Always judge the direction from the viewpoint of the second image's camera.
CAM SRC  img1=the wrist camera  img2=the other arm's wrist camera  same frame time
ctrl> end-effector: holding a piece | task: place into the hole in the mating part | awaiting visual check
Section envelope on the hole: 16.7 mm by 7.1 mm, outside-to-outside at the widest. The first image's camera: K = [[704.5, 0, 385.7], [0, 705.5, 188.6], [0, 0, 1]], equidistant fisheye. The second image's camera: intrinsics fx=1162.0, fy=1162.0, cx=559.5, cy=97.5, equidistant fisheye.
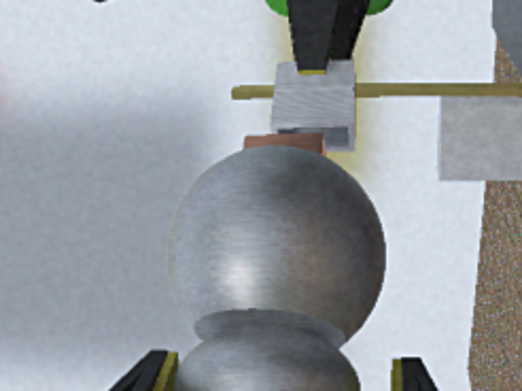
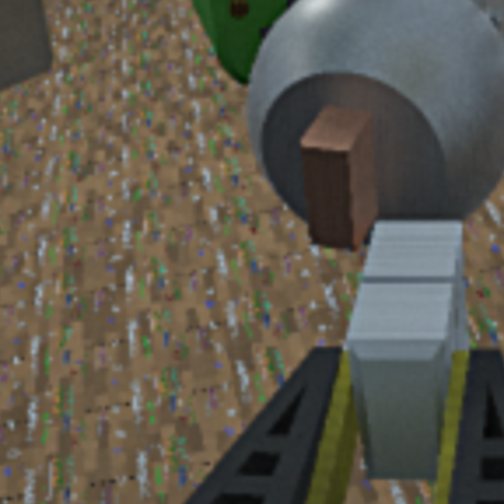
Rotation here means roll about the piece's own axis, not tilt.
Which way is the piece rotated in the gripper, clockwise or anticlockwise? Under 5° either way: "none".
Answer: none
